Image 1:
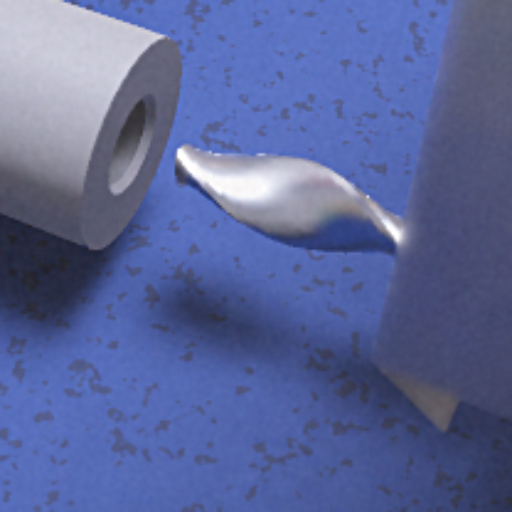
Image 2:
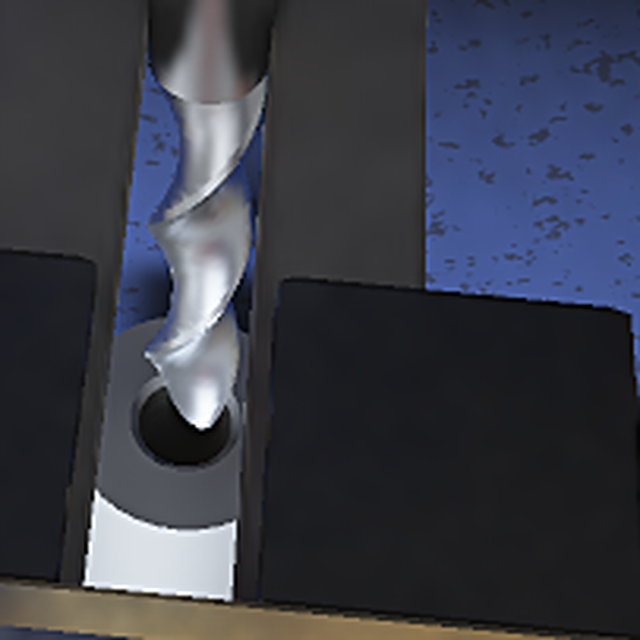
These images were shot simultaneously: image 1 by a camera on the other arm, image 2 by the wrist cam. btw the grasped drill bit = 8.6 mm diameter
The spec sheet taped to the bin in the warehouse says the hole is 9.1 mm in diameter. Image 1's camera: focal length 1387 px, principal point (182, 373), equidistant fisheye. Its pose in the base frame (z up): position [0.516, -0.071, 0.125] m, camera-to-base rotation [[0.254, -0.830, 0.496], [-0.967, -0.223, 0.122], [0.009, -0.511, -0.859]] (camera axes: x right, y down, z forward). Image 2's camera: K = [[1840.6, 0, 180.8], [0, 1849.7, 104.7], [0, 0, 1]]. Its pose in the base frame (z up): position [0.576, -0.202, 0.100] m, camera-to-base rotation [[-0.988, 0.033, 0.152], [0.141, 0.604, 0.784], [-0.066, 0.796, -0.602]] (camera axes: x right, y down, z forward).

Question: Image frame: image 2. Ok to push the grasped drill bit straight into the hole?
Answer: Yes. It's lined up and straight, so push it straight in.
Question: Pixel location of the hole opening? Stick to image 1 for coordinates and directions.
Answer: (133, 144)
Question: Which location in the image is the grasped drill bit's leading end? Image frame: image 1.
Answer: (185, 164)
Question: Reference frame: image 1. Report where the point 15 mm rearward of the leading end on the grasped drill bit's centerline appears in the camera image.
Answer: (325, 212)
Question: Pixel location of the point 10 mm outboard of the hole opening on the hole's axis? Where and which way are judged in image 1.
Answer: (223, 178)
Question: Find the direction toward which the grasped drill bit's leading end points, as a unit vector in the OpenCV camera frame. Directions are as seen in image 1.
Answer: [-0.91, -0.34, 0.23]
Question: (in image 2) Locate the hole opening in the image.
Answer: (185, 419)
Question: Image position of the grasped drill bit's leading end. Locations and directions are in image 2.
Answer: (189, 389)
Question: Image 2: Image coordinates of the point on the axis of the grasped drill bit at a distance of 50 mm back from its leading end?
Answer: (208, 74)
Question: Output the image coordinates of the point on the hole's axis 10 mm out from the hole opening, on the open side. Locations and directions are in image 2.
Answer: (190, 368)
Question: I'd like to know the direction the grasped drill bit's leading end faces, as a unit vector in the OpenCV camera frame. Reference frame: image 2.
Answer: [-0.02, 0.58, 0.82]
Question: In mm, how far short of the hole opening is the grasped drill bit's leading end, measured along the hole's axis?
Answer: 5.9 mm
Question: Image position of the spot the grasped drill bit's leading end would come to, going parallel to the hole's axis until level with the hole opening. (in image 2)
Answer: (186, 419)
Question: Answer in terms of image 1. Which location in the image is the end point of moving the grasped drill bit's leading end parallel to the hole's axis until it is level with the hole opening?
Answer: (133, 145)
